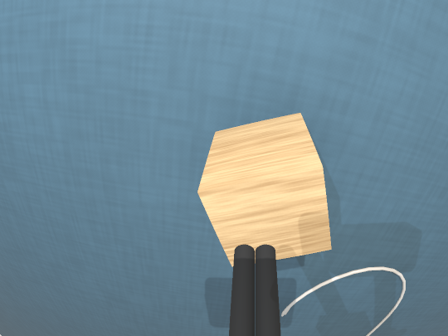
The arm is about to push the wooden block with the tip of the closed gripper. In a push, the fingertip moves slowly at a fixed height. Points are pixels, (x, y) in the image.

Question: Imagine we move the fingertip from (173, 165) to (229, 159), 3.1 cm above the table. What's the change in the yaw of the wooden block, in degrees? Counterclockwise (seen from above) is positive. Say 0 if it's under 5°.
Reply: -18
